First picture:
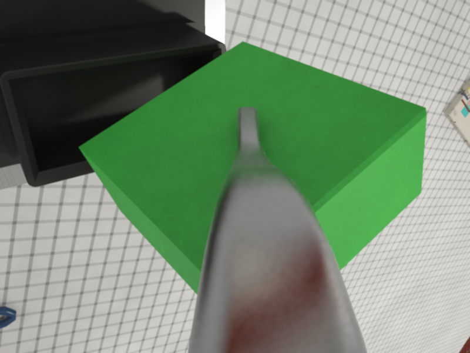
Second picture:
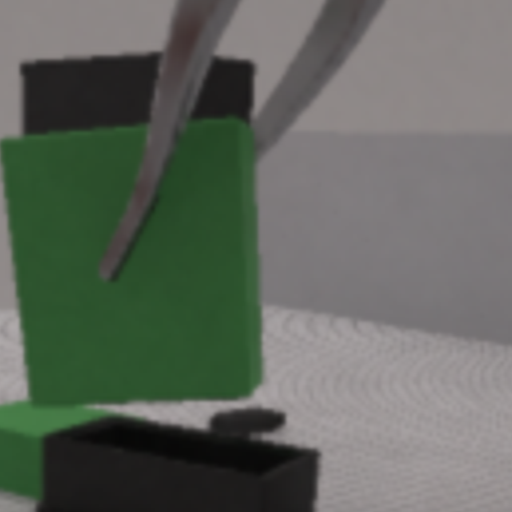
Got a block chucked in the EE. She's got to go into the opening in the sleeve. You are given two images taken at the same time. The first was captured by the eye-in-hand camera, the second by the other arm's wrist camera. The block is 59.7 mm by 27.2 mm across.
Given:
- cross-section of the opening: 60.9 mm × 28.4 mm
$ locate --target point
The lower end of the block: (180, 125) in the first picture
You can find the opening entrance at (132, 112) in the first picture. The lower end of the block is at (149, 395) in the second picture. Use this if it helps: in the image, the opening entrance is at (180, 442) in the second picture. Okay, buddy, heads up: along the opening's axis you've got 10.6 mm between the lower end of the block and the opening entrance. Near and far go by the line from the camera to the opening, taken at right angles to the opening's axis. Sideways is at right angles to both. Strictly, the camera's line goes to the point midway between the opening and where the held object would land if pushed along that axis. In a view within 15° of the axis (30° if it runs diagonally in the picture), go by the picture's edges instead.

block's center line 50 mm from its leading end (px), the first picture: (291, 199)
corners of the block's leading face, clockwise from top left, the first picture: (81, 146), (239, 44), (256, 108), (120, 206)
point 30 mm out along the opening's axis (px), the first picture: (171, 153)
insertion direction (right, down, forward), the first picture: [-0.52, -0.47, 0.71]
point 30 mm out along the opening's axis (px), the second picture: (184, 328)
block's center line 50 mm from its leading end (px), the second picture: (134, 198)
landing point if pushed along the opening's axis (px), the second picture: (148, 434)
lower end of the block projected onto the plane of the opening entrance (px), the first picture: (166, 112)
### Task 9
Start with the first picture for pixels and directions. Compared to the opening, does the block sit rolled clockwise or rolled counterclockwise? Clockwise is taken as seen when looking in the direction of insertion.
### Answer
counterclockwise
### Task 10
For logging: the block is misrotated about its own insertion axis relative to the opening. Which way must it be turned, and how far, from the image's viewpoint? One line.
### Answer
clockwise 20 degrees
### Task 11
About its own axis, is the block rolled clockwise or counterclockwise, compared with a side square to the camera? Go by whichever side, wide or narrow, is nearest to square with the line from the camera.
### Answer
clockwise
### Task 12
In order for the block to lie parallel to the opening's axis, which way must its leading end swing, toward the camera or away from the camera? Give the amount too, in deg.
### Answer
away, 4 degrees
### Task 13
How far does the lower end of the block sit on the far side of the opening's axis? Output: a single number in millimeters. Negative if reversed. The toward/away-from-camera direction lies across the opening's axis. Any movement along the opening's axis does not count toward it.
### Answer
+9.1
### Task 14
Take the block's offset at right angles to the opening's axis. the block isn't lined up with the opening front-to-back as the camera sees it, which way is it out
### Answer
back, away from the camera
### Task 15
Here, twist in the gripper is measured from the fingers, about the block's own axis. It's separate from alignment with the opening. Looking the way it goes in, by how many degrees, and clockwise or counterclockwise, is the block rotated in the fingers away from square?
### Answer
It's rotated 18° counterclockwise away from square.
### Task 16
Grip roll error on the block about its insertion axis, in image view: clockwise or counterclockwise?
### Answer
counterclockwise
